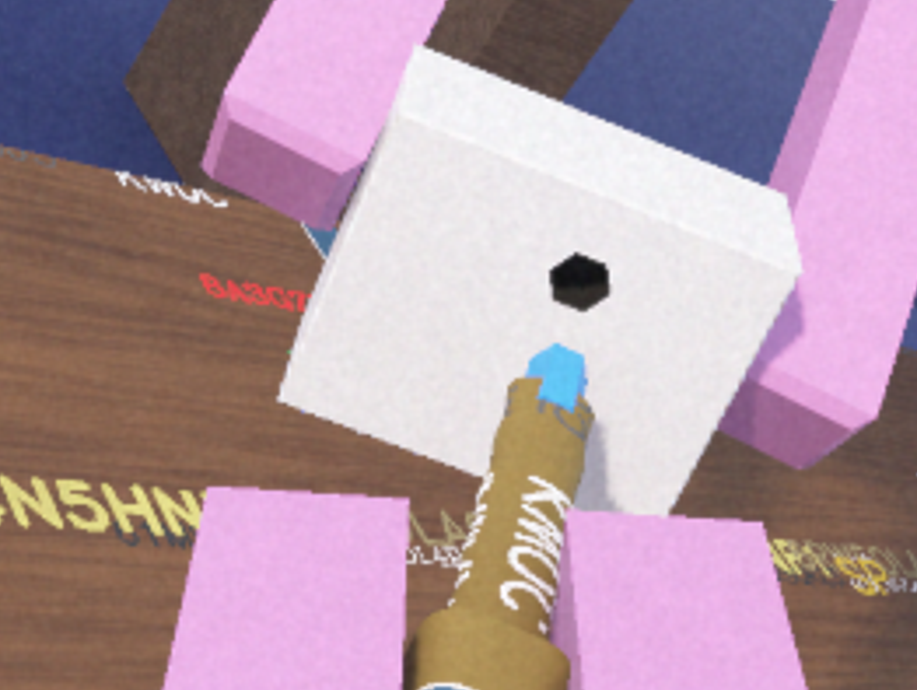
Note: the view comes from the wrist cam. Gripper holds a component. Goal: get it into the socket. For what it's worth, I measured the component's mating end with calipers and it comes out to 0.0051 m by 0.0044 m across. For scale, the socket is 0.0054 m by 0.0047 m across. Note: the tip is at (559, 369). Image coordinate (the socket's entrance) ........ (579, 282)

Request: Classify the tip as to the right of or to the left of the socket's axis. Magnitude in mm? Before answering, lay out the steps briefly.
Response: Tip at (559, 369), socket at (579, 282)
Gap along the axis ≈ 8.3 mm
Pushed straight in, it lands at (560, 321)
Its miss has a component of 17.8 px to the left
Scale that way ≈ 11.95 px/mm
Offset = 17.8 / 11.95 = 1.5 mm
So: left, 1.5 mm
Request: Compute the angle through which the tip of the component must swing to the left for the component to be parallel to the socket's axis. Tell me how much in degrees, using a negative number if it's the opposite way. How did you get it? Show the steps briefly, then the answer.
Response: Tip at (559, 369)
30 mm back along its center line: (506, 589)
If it were straight, that would be at (551, 586)
The difference has a component of 45.2 px to the left
At about 15.06 px/mm, that's 45.2 / 15.06 = 3.0 mm
Its back end leans asin(3.0 / 30) = 6° that way, so its tip points to the right
So: +6
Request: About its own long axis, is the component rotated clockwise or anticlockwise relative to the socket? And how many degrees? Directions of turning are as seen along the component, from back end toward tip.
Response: 0°
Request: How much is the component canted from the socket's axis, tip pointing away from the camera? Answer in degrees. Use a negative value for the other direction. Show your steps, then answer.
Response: If it were straight, the component would be seen about 29° from end-on
It's seen about 30° from end-on
Its back end leans 30 - 29 = 1° further from the camera, so its tip points nearer to the camera
So: -1
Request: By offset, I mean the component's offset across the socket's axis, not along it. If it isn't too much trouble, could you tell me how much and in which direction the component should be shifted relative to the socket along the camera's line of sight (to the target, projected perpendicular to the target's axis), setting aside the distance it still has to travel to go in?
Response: 3.7 mm toward the camera
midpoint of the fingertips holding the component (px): (478, 579)
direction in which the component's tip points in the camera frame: [0.14, -0.48, 0.87]
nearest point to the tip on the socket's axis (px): (579, 328)
